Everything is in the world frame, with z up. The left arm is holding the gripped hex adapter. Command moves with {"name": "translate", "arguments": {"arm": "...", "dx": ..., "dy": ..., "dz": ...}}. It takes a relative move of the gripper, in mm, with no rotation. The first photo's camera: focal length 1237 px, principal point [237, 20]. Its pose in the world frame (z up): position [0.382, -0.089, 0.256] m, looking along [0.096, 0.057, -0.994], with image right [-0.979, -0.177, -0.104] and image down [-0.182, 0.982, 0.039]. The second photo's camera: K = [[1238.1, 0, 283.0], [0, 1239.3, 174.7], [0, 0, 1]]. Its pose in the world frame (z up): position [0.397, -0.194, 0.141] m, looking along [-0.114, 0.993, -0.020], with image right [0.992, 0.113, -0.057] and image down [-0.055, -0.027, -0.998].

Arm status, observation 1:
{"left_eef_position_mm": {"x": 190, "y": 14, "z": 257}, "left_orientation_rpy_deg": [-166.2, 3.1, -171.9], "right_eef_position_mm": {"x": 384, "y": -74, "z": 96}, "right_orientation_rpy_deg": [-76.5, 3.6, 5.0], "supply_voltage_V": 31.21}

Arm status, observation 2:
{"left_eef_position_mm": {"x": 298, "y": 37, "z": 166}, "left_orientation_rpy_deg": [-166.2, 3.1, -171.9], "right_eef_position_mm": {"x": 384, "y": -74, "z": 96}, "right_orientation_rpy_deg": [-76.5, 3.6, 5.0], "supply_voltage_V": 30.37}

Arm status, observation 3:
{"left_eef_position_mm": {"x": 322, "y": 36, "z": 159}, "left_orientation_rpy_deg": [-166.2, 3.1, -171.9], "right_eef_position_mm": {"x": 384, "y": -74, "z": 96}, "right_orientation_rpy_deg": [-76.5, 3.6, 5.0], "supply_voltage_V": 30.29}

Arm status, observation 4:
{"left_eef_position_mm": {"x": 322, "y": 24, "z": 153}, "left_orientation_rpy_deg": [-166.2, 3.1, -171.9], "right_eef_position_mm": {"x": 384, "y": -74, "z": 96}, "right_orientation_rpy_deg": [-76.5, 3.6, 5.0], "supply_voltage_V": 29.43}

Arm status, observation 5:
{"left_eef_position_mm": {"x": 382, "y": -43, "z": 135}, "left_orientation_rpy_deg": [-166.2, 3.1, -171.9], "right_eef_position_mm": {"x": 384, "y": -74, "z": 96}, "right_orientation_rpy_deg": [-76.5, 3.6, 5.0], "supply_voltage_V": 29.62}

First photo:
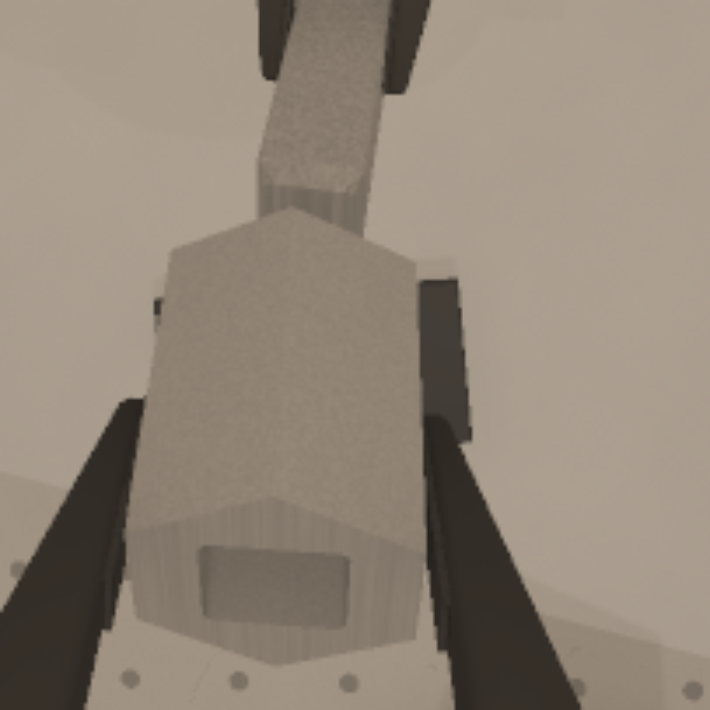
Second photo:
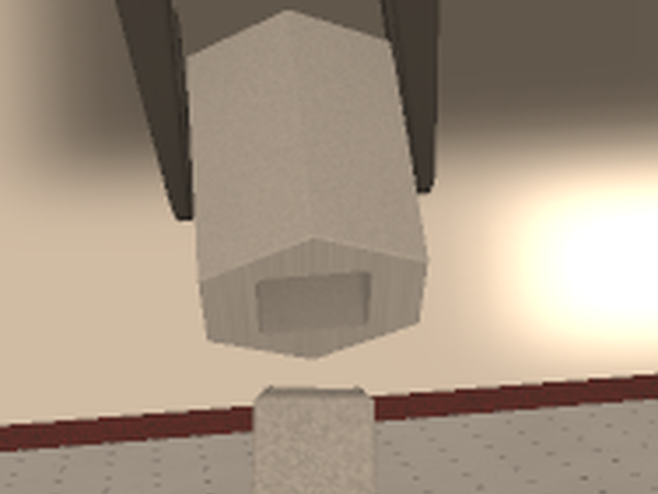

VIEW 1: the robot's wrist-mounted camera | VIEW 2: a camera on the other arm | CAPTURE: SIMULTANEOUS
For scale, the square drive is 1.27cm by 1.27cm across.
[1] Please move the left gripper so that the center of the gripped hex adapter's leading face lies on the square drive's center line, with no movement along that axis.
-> {"name": "translate", "arguments": {"arm": "left", "dx": 0, "dy": 0, "dz": 0}}
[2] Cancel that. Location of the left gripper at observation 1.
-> {"x": 190, "y": 14, "z": 257}
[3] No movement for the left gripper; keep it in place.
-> {"name": "translate", "arguments": {"arm": "left", "dx": 0, "dy": 0, "dz": 0}}
